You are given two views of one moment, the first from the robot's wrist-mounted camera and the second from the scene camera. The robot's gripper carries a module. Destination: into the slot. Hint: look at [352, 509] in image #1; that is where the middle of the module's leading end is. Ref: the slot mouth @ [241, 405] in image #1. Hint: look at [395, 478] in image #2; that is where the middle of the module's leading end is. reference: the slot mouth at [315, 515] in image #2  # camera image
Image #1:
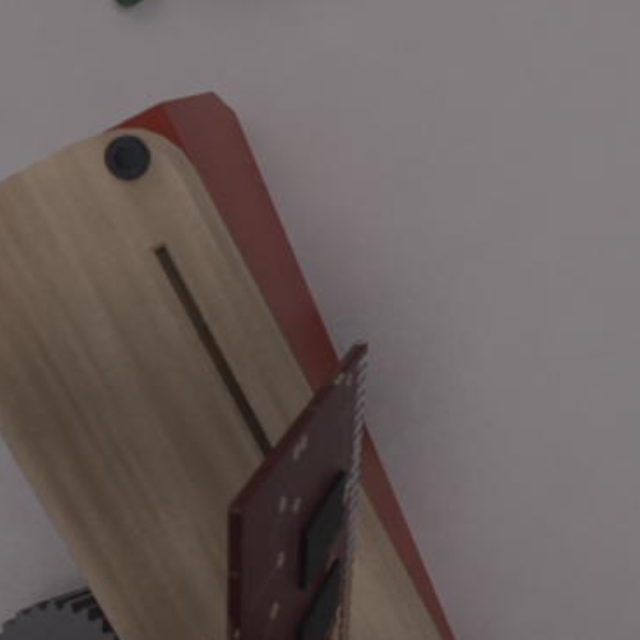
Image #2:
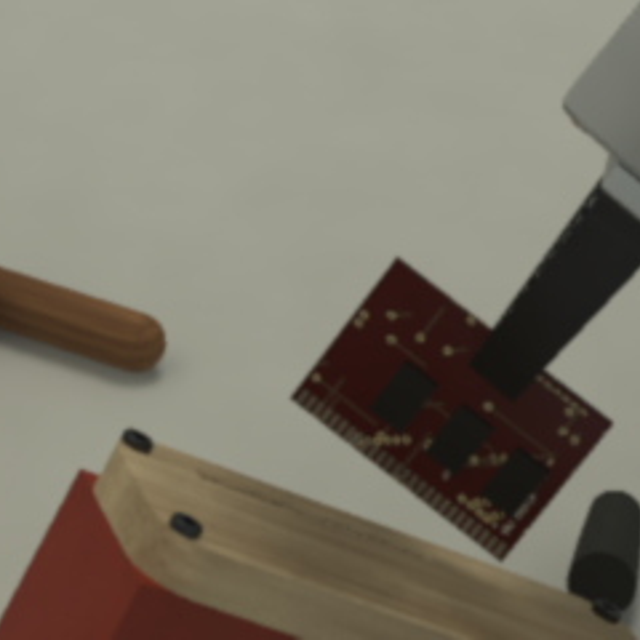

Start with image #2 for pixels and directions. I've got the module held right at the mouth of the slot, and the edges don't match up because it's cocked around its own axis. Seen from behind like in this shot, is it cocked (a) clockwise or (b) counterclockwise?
a

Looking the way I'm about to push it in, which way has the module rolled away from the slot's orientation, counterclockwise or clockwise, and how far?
Clockwise, 31.0°.

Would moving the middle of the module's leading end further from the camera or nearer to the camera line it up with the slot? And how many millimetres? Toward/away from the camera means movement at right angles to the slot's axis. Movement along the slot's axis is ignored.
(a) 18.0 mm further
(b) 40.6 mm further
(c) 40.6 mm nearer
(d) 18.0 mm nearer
d

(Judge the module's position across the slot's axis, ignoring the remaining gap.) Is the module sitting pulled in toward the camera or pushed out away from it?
Pushed out away from the camera, 18.0 mm.

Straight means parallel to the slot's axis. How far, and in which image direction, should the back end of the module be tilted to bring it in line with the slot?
8.3° to the left

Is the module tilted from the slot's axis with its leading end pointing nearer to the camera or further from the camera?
Further

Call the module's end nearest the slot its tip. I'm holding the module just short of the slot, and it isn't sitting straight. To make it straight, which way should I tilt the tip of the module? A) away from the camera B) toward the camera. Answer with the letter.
B
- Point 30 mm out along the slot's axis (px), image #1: [202, 496]
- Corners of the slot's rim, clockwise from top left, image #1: [153, 254], [164, 248], [325, 549], [314, 553]
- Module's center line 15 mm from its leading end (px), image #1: [315, 574]
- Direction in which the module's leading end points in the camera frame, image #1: [0.34, -0.30, 0.89]
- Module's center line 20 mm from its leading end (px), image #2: [449, 410]
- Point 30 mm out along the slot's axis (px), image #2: [385, 385]
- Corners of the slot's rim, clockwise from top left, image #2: [200, 472], [424, 553], [427, 558], [203, 476]
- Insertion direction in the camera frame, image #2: [-0.46, 0.88, 0.08]
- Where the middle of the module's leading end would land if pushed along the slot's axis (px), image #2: [374, 518]
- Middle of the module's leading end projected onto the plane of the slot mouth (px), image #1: [354, 480]
